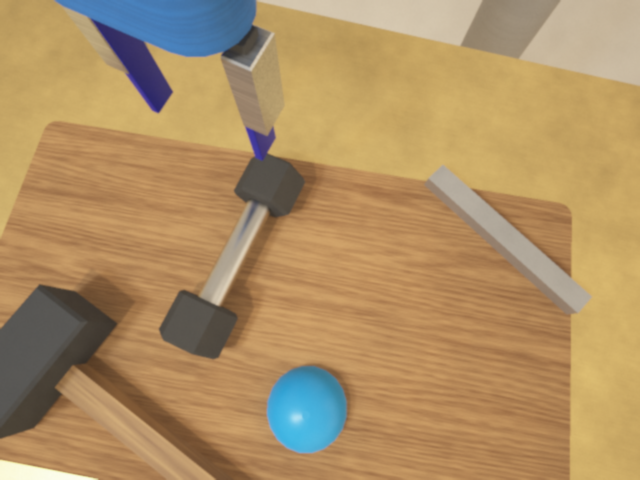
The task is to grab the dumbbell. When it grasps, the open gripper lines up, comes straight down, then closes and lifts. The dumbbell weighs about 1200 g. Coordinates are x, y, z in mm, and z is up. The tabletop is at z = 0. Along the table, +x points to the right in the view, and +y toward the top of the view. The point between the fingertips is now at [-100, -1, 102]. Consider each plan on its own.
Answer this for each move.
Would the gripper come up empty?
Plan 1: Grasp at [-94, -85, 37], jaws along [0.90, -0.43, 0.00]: Yes.
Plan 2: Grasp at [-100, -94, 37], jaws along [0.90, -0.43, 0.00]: Yes.
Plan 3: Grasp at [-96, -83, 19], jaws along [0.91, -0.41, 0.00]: No.
